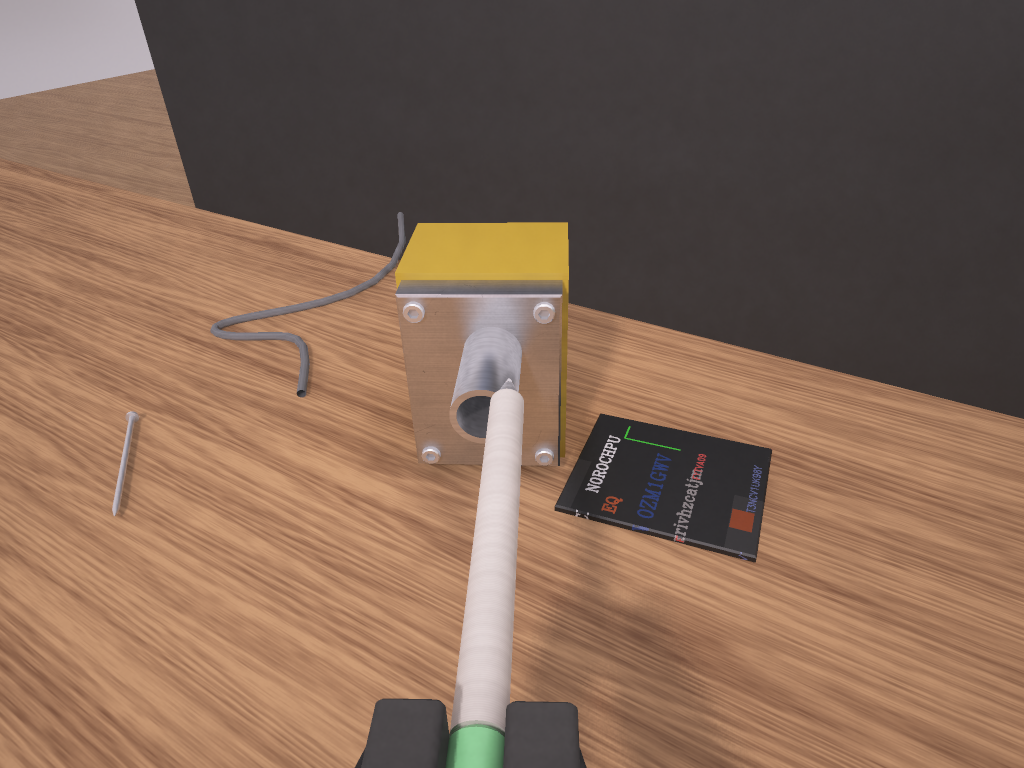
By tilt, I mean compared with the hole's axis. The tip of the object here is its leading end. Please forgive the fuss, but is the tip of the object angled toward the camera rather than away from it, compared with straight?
No

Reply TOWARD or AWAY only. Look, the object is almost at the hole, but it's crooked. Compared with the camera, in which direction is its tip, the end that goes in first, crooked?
AWAY

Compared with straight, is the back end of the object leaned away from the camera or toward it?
Toward the camera

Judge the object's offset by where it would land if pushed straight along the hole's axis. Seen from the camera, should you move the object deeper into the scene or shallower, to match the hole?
Deeper

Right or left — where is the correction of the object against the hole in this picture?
Left
